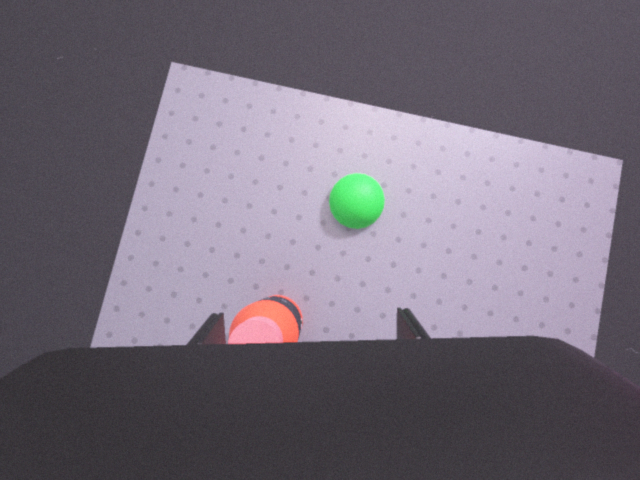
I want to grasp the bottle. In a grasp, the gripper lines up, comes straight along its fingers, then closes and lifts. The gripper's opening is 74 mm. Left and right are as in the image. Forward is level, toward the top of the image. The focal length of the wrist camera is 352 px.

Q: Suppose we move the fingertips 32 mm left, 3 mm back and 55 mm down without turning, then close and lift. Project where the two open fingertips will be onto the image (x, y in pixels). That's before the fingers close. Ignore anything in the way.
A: (196, 323) and (322, 319)

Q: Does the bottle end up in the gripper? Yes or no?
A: Yes
